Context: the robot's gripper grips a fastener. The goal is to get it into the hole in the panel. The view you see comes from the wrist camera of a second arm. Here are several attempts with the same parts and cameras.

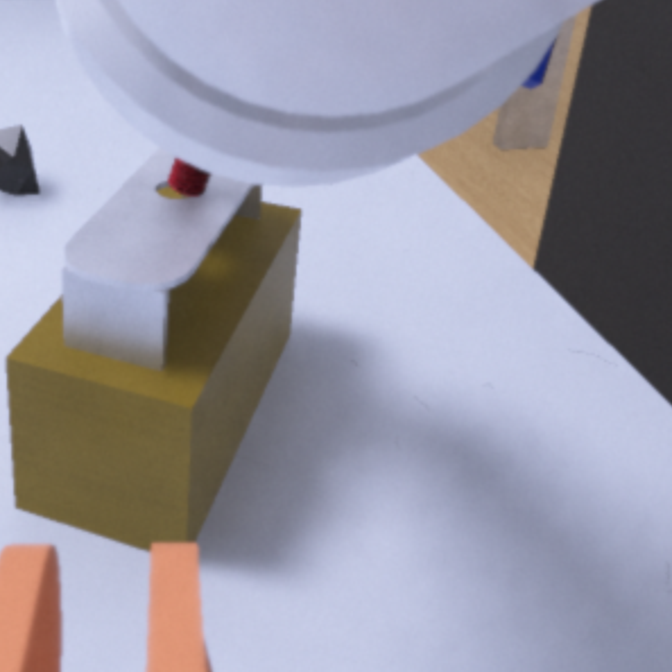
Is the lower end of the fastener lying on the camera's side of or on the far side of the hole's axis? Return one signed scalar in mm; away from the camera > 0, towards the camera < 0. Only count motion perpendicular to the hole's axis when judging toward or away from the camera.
-1.0
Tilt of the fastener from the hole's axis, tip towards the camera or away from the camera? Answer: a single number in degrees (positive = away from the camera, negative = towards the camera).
5.8
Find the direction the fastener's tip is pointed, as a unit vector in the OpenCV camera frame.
[-0.29, 0.81, 0.50]

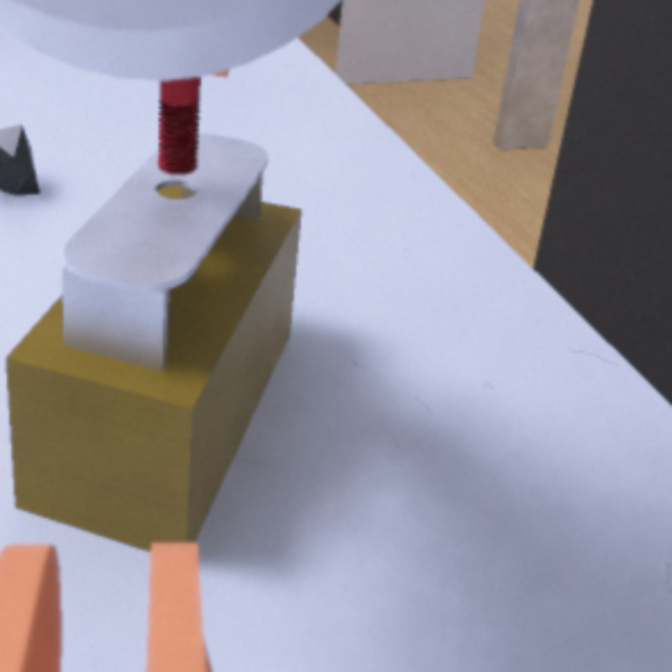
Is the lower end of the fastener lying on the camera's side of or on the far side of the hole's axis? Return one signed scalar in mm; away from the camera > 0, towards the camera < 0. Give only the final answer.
-1.7
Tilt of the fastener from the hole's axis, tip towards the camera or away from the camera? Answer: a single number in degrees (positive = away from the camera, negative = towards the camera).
0.0
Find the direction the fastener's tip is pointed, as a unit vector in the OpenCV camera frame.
[-0.02, 0.90, 0.43]

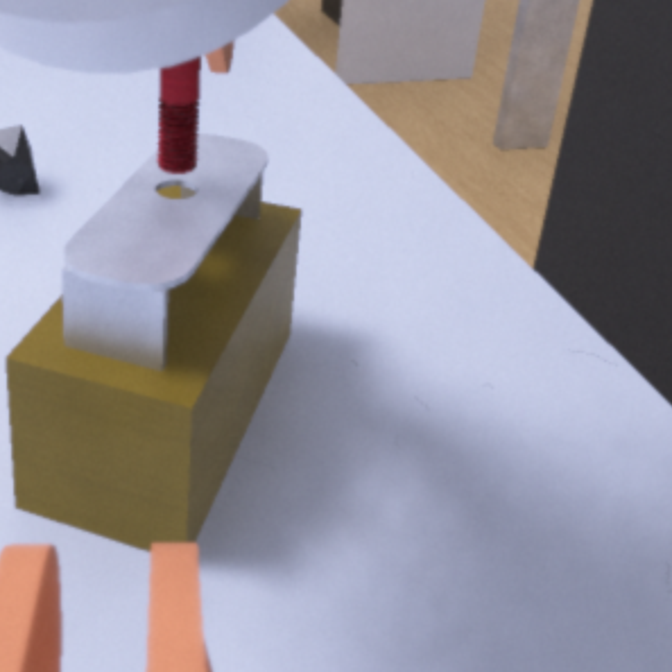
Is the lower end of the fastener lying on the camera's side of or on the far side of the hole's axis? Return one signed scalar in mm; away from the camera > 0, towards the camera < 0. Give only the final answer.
0.0
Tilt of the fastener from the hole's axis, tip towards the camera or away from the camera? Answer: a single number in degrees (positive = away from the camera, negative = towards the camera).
0.0
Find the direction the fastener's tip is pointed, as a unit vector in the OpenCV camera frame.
[-0.02, 0.90, 0.43]

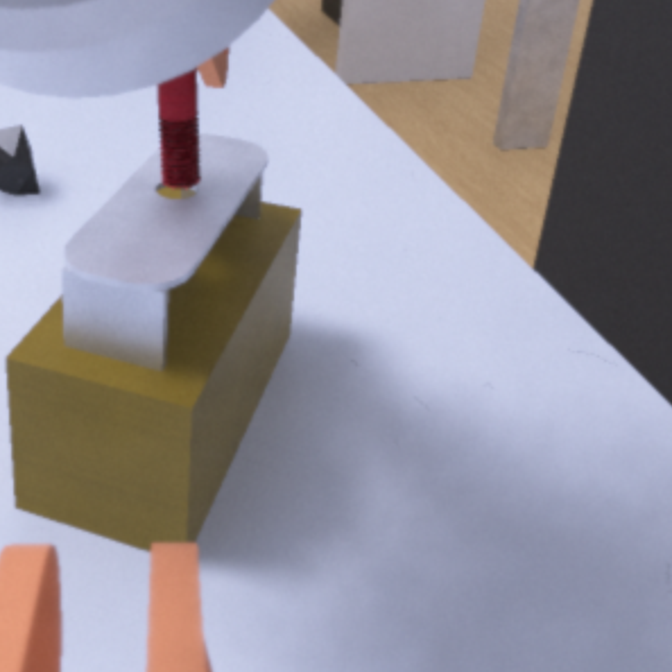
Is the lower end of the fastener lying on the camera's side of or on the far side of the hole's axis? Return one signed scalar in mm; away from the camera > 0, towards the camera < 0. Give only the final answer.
1.6
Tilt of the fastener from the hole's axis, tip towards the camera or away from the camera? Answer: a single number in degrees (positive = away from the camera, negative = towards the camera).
-0.7
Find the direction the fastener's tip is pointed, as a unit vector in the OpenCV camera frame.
[0.04, 0.91, 0.42]

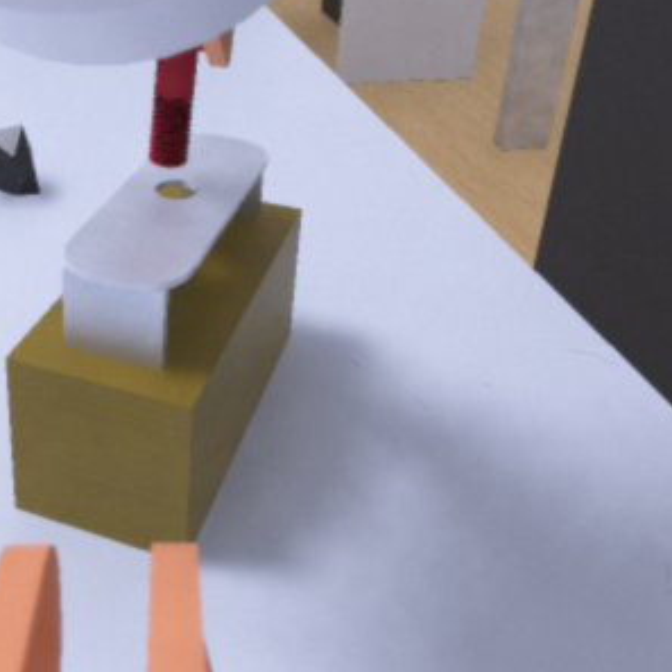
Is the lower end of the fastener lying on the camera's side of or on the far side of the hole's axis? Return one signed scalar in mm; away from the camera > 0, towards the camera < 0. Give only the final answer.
1.8
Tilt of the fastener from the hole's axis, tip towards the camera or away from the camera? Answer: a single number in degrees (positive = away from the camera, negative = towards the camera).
0.2
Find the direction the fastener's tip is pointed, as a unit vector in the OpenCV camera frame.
[-0.08, 0.90, 0.43]

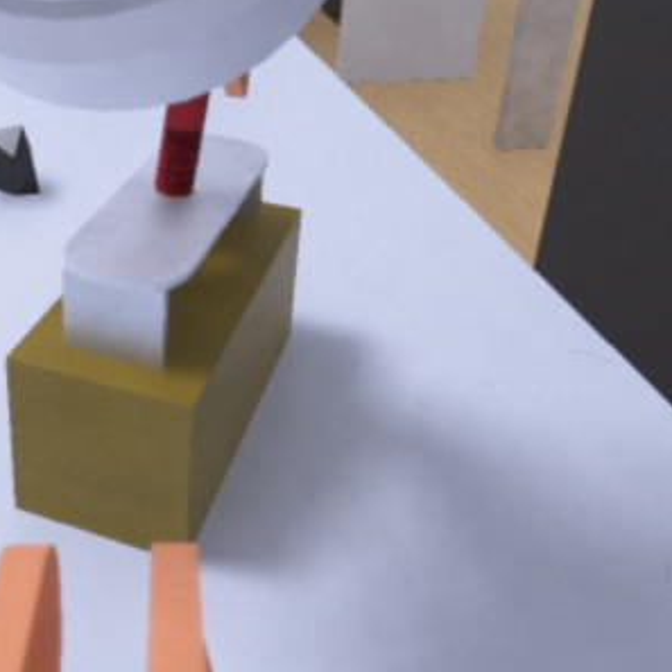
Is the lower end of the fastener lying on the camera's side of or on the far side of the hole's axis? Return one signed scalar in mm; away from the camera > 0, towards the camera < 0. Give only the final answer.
-4.3
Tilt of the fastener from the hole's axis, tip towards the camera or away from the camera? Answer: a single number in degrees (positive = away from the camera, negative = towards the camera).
1.9
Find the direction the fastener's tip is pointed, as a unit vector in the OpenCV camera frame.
[-0.14, 0.88, 0.46]

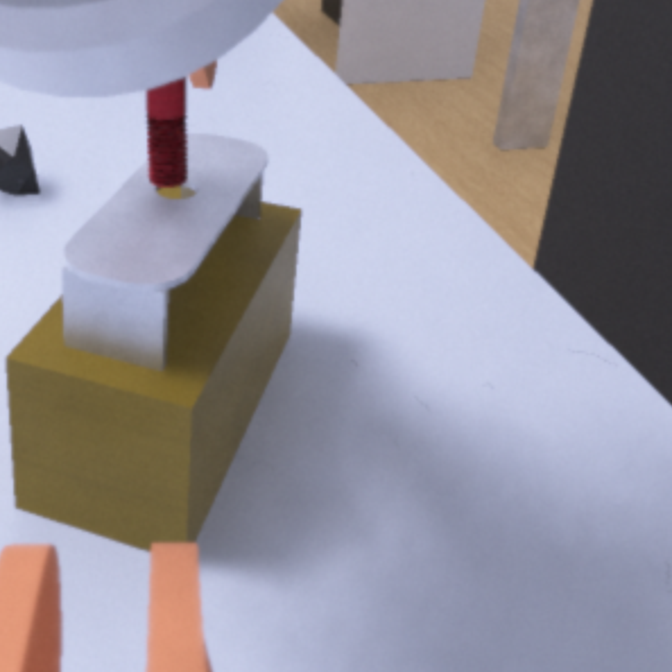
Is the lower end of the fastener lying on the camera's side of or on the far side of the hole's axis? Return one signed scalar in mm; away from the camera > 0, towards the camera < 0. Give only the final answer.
0.6
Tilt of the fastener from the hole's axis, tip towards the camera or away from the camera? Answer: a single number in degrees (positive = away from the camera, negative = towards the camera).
-0.5
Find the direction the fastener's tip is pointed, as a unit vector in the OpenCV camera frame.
[0.02, 0.91, 0.42]

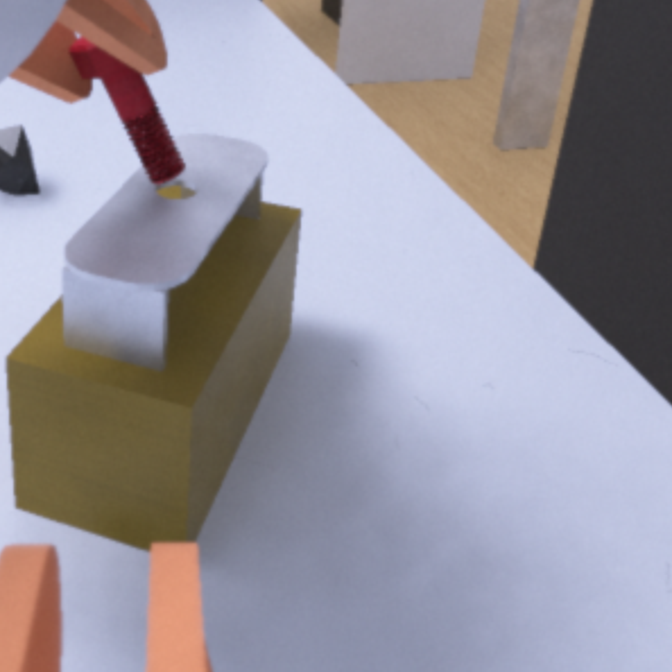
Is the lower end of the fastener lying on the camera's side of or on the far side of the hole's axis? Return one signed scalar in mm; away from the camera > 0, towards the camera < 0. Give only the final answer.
1.0
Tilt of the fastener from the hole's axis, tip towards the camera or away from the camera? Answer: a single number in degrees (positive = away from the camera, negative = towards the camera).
-2.8
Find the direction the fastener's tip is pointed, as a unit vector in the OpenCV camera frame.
[0.40, 0.85, 0.35]
